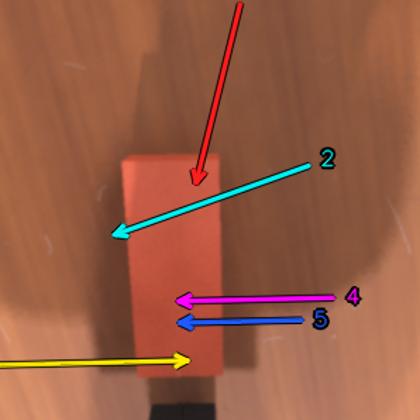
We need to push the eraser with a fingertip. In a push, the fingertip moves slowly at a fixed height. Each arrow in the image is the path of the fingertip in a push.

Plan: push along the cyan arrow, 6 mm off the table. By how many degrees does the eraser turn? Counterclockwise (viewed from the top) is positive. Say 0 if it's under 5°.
54
